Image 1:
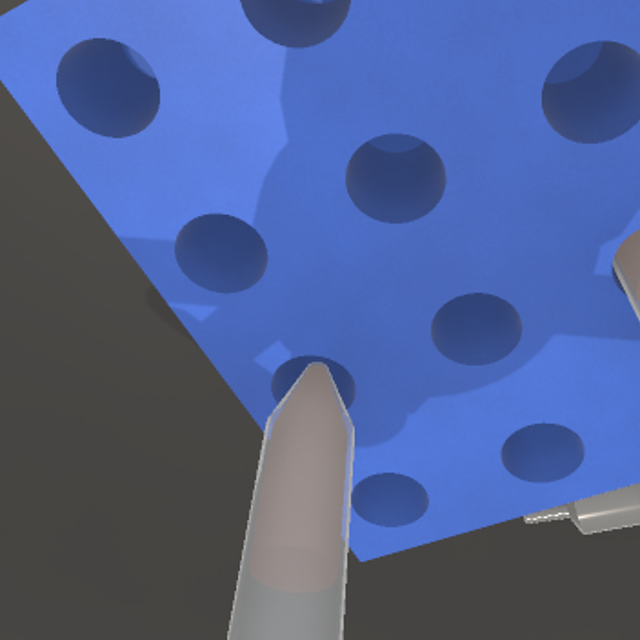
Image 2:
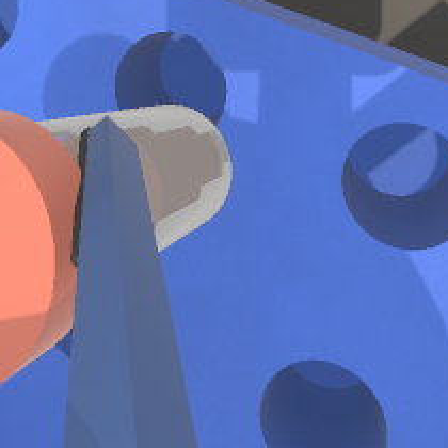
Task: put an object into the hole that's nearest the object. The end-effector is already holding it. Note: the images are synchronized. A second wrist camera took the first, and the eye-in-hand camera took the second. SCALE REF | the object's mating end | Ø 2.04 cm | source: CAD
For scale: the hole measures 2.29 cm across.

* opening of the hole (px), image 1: [313, 388]
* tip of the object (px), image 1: [317, 368]
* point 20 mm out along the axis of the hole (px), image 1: [304, 447]
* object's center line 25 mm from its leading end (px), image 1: [307, 456]
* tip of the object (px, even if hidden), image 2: [201, 156]
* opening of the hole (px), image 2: [169, 89]
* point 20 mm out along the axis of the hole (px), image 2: [145, 103]
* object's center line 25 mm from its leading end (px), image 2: [159, 171]
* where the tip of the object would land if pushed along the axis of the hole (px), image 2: [207, 148]
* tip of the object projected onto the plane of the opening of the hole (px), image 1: [320, 349]

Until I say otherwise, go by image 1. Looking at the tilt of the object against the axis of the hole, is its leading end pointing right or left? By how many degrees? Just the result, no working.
1 degree left

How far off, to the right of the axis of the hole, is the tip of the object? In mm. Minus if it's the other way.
0.4

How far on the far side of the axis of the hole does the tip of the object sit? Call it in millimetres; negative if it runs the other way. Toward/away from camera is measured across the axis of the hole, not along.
-13.6

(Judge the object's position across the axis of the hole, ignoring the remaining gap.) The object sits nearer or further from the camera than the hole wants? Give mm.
Nearer, 13.6 mm.

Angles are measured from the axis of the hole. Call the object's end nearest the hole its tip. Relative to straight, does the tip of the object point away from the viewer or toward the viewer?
toward

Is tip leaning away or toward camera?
toward

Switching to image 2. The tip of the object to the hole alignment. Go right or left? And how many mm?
7.5 mm left

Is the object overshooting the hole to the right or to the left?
right
